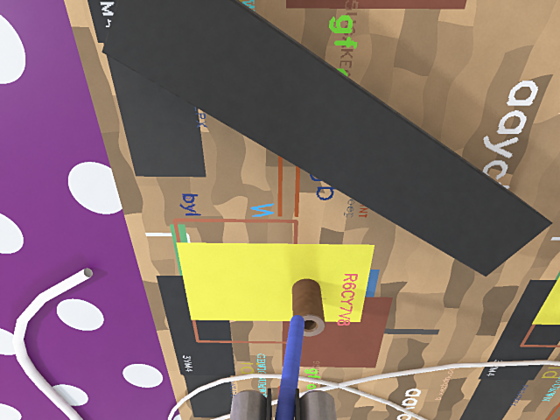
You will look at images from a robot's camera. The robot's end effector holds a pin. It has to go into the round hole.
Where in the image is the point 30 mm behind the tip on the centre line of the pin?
(288, 388)

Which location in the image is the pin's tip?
(298, 316)

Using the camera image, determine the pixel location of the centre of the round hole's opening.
(309, 326)

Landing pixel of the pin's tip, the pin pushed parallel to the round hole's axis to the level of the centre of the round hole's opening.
(297, 311)

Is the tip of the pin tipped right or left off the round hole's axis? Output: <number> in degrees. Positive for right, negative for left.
+8

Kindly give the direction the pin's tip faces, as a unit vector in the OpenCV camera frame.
[0.15, -0.51, 0.84]

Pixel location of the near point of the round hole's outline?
(308, 321)

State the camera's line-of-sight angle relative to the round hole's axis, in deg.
50 degrees

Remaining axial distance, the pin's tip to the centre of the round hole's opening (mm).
3.0 mm

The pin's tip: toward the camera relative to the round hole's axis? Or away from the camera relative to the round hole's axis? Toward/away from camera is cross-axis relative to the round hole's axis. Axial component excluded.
Toward
